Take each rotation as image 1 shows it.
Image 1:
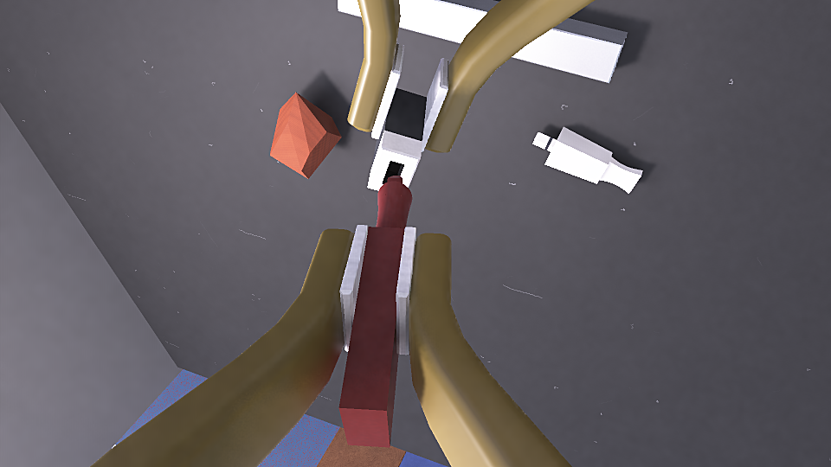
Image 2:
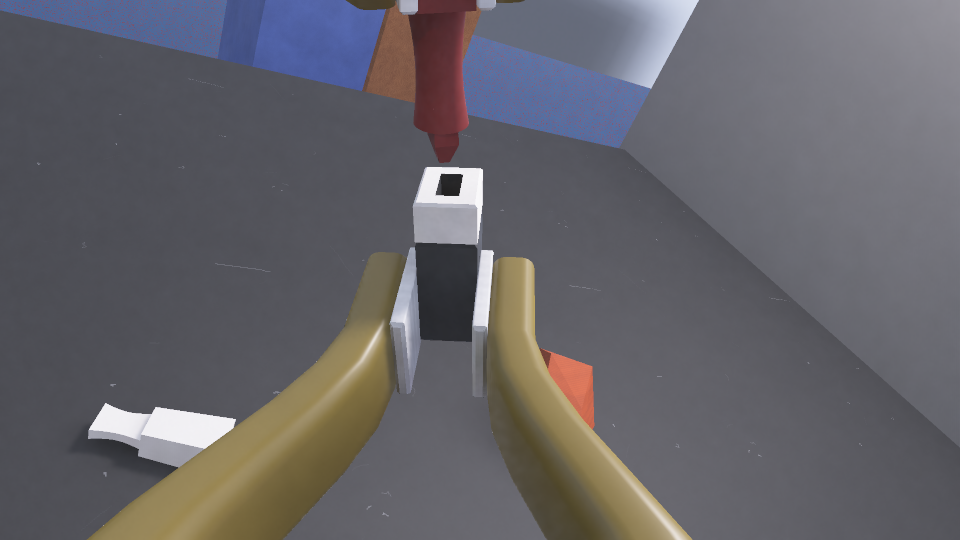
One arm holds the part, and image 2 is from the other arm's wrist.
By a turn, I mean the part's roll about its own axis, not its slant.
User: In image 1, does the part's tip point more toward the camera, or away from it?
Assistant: Away
